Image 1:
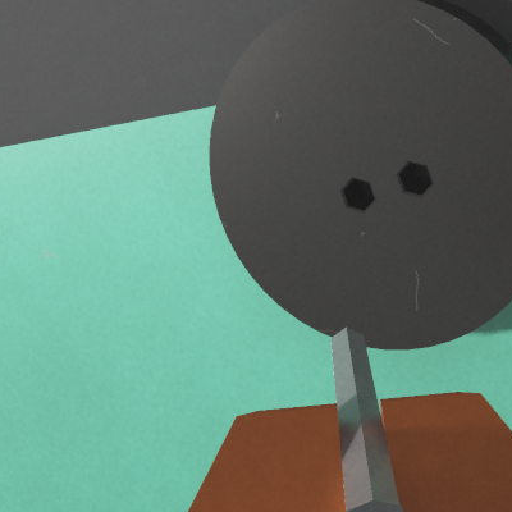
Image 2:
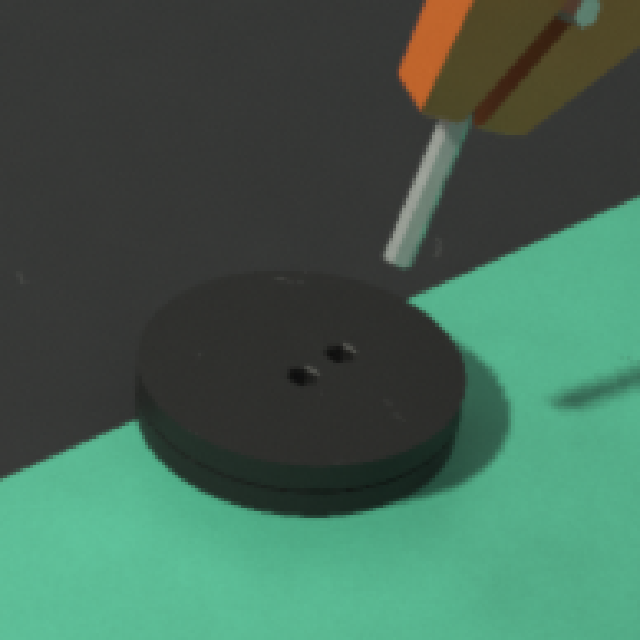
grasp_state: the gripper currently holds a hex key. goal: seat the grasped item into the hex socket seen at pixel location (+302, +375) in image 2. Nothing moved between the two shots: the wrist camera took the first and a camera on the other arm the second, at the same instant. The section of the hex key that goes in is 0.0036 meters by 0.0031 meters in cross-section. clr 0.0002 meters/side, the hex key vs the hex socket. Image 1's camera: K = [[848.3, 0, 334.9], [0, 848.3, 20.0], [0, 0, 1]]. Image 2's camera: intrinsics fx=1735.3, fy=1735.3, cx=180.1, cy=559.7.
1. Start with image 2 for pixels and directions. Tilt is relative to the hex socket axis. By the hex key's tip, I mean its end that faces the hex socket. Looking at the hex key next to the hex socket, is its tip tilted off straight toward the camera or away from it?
Its tip is tilted off toward the camera.

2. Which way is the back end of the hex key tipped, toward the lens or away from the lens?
Away from the lens

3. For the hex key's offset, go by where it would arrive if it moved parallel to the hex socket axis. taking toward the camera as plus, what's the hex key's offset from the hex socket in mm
+3.6 mm

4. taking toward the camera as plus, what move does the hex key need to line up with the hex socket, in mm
-3.6 mm

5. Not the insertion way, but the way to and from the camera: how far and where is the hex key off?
3.6 mm too close to the camera

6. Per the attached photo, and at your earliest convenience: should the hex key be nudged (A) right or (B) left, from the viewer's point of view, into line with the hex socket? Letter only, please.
B

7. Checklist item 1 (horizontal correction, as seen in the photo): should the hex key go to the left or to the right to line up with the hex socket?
Left

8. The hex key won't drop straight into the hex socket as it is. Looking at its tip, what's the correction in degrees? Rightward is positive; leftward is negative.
+14°

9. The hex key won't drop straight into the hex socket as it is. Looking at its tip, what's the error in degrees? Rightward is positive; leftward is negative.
-14°

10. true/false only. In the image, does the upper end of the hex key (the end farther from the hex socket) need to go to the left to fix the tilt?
true
